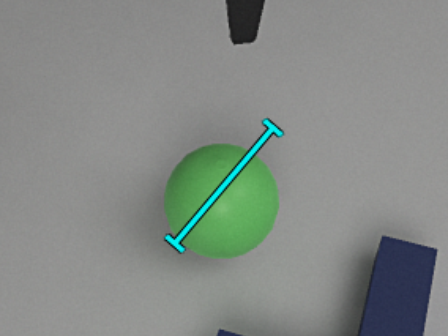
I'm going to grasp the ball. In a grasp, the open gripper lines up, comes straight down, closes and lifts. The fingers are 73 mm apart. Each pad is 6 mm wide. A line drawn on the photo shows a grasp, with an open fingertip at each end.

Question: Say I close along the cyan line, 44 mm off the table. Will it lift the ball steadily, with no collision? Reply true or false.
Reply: false
